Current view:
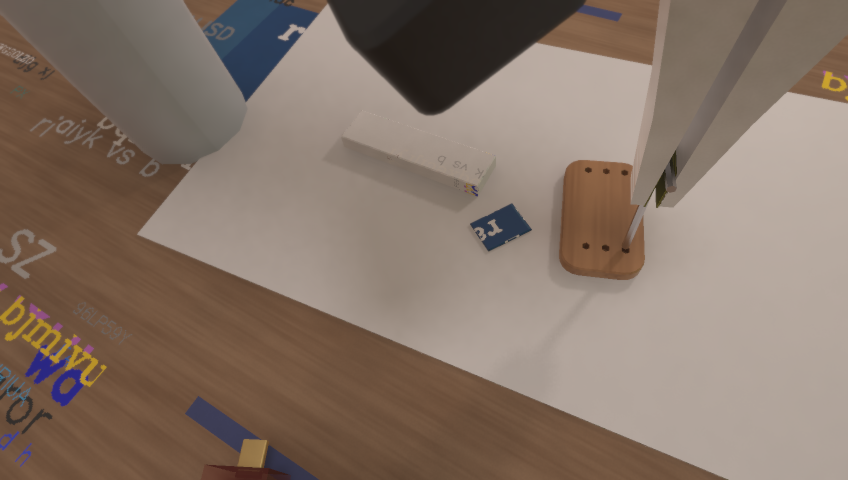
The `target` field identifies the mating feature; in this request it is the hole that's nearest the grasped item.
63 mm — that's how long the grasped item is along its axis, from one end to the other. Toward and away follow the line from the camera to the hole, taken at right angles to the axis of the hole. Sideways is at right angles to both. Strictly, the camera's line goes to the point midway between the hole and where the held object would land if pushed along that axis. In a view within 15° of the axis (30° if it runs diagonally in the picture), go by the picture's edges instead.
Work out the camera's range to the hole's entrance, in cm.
26.4 cm

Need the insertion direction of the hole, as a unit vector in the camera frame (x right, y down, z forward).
[0.11, 0.51, 0.85]

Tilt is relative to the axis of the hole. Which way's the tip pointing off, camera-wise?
Toward the camera.

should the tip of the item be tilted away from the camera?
yes

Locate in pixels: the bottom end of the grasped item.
[625, 246]

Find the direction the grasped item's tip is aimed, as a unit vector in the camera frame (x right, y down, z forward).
[0.05, 0.63, 0.78]

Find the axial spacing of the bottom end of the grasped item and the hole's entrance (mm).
2.1 mm

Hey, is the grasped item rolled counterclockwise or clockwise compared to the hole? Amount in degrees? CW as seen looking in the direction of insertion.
Can't tell exactly from this view: probably between 17° clockwise and 20° counterclockwise. I'd look again from closer, or from another side.

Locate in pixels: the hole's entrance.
[625, 250]

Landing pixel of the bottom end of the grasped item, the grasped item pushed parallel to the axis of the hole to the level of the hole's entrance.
[624, 248]

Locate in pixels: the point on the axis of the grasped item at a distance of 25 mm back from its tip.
[639, 212]
